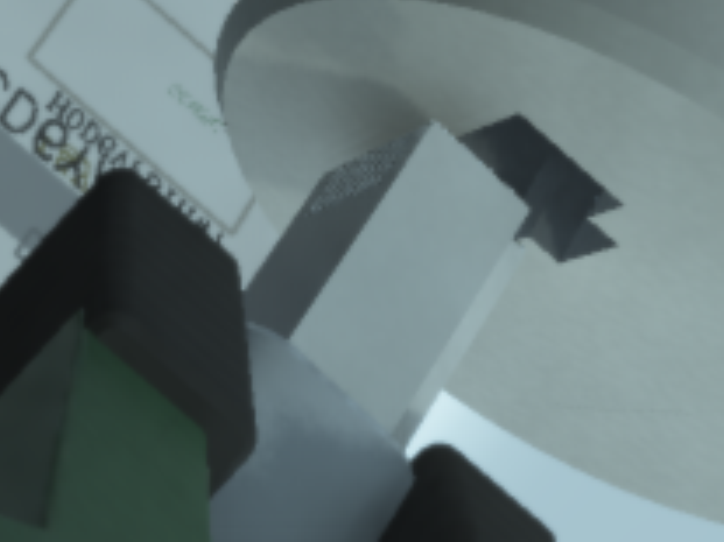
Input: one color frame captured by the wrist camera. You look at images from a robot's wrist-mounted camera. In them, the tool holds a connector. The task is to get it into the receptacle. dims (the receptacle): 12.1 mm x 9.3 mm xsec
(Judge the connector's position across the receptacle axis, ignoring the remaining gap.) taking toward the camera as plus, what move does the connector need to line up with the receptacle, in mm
+1.7 mm
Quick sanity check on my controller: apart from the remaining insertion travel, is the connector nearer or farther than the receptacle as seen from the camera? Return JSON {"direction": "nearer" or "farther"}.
{"direction": "farther"}
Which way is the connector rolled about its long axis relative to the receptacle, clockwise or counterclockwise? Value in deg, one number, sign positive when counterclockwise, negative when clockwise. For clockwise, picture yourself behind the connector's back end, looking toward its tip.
+1
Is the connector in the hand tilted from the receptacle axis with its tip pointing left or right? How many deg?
Right, 2 degrees
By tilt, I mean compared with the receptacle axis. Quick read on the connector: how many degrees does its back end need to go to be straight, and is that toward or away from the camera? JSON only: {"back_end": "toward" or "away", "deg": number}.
{"back_end": "away", "deg": 2}
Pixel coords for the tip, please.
(426, 187)
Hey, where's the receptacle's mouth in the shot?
(506, 182)
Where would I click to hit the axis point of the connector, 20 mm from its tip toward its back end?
(224, 494)
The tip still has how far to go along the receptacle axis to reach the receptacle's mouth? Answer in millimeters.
1.8 mm
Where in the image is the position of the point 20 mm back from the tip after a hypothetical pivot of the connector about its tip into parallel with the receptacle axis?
(231, 506)
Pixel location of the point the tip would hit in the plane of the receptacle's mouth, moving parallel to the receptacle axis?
(442, 160)
